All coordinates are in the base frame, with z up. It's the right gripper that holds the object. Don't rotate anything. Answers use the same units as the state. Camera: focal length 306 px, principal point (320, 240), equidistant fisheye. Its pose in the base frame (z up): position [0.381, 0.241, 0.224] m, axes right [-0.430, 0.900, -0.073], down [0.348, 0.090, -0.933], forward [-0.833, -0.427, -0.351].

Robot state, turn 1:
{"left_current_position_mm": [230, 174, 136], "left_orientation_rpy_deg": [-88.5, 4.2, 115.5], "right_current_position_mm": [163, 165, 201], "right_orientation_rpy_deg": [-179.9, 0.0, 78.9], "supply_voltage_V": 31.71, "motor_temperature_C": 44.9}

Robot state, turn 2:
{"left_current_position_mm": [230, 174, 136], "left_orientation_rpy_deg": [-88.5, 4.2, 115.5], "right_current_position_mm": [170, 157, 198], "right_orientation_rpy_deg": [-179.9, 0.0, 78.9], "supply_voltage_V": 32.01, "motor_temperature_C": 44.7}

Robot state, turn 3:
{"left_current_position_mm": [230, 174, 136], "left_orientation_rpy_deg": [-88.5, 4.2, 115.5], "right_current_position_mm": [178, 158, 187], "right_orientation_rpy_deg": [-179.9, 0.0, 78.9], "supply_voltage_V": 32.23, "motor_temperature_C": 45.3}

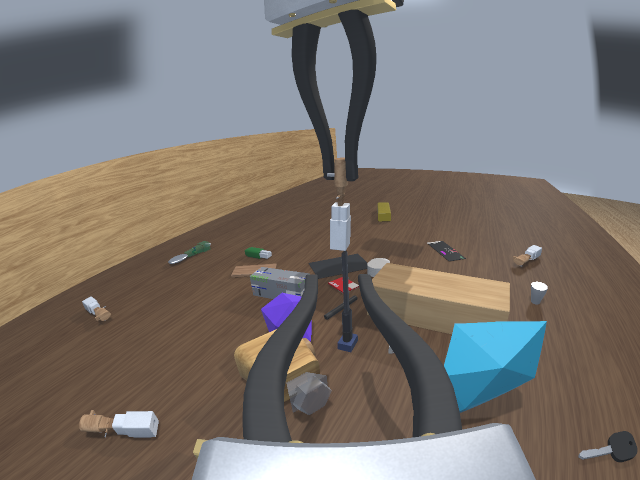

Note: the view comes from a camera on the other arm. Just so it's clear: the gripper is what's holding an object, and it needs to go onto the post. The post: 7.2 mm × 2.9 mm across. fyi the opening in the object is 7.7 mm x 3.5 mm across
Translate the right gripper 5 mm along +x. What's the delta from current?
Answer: [5, 0, 0]
